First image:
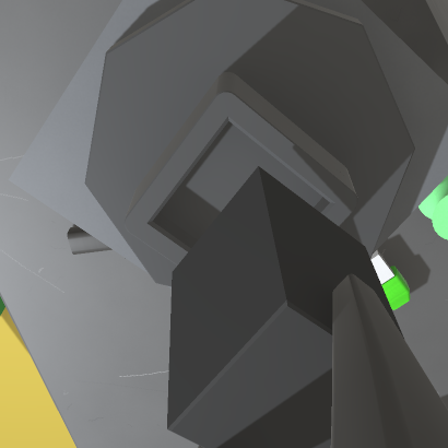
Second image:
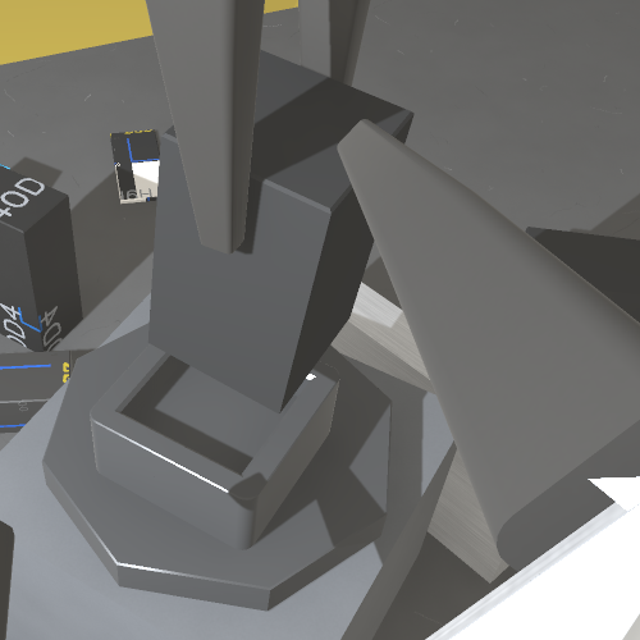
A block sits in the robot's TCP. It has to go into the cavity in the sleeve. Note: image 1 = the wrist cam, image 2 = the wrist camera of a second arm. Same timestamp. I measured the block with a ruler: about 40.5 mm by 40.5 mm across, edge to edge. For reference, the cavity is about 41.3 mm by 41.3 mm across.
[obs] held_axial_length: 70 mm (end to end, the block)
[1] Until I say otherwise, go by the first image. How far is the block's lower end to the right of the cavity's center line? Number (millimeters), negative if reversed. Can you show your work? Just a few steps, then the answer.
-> Tip at (269, 258), cavity at (241, 213)
Gap along the axis ≈ 28.6 mm
Pushed straight in, it lands at (266, 220)
Its miss has a component of 25.4 px to the right
Scale that way ≈ 3.06 px/mm
Offset = 25.4 / 3.06 = 8.3 mm
Answer: 8.3
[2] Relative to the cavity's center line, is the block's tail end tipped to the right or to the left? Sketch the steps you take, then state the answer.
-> Tip at (269, 258)
50 mm back along its center line: (288, 358)
If it were straight, that would be at (274, 348)
The difference has a component of 13.4 px to the right
At about 4.2 px/mm, that's 13.4 / 4.2 = 3.2 mm
Its tail end leans asin(3.2 / 50) = 4° that way, so its tip points to the left
Answer: Right
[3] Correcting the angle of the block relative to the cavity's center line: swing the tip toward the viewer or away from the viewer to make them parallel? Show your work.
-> If it were straight, the block would be seen about 25° from end-on
It's seen about 29° from end-on
Its tail end leans 29 - 25 = 4° away from the viewer, so its tip points toward the viewer
Answer: Away
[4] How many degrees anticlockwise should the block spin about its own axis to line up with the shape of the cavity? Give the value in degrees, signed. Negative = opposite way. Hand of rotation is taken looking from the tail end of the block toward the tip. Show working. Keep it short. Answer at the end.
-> Across its tip, its midline runs from (228, 303) to (312, 208)
Matched to the cavity, that would run from (228, 303) to (312, 208)
So it's rolled about 0°
Answer: 0
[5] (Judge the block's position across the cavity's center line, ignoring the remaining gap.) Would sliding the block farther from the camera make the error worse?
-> Yes
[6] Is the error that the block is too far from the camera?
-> Yes
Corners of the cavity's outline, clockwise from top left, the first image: (228, 122), (330, 203), (251, 292), (152, 222)
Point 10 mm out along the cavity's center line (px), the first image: (240, 225)
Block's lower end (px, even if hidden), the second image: (250, 331)
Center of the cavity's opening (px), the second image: (216, 393)
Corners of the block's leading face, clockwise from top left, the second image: (226, 260), (346, 319), (277, 412), (151, 343)
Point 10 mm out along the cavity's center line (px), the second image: (217, 371)
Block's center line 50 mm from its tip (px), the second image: (277, 192)
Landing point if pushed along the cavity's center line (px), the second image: (245, 397)
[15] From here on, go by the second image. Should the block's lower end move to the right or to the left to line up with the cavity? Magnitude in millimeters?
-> Left, 8.7 mm
